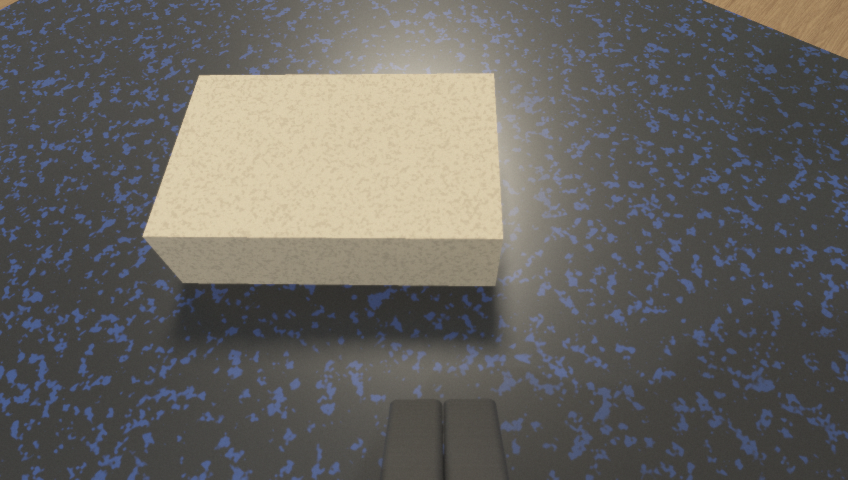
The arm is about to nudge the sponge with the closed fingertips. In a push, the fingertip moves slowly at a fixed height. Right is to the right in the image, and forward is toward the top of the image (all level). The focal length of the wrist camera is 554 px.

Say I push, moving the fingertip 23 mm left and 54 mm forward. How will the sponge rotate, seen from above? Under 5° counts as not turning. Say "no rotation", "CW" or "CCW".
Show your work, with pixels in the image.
The push goes from [443, 422] to [362, 235].
In the image, it goes mostly up.
The center of mass is at [341, 176]. Projected to the push's height, it's at [344, 189].
The push's line passes through the center of mass.
Pushing up, through the center of mass, slides it with almost no turn.
Answer: no rotation

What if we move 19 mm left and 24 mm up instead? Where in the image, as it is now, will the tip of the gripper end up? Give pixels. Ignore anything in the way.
[349, 394]

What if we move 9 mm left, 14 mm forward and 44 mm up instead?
[394, 283]

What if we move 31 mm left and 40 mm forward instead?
[330, 276]
